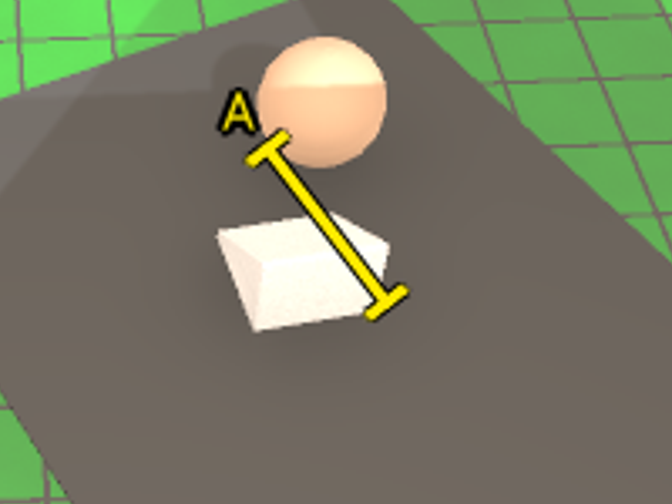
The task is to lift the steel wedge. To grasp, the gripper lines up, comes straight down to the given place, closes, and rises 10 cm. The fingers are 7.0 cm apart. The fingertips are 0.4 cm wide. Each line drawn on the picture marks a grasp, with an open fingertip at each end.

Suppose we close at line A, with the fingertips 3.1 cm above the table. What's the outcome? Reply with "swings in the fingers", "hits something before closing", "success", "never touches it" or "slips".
never touches it
